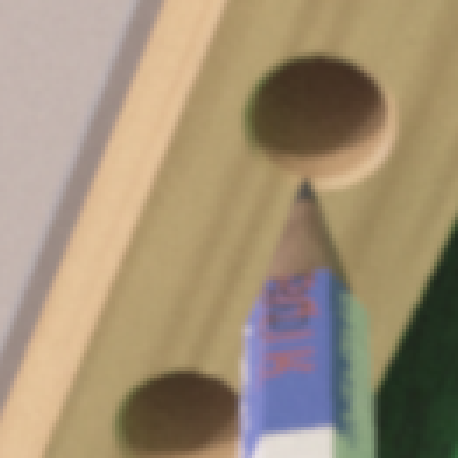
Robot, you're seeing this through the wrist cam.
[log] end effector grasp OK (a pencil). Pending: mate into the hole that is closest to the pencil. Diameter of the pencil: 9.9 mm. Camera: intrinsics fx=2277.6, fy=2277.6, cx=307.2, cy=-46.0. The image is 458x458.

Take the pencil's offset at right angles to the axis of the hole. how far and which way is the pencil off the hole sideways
1.3 mm left
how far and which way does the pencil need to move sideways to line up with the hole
1.3 mm right
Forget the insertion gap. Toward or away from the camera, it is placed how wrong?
Too far away from the camera
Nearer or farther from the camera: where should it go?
nearer
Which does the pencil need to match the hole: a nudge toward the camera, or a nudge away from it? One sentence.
It needs a nudge toward the camera.
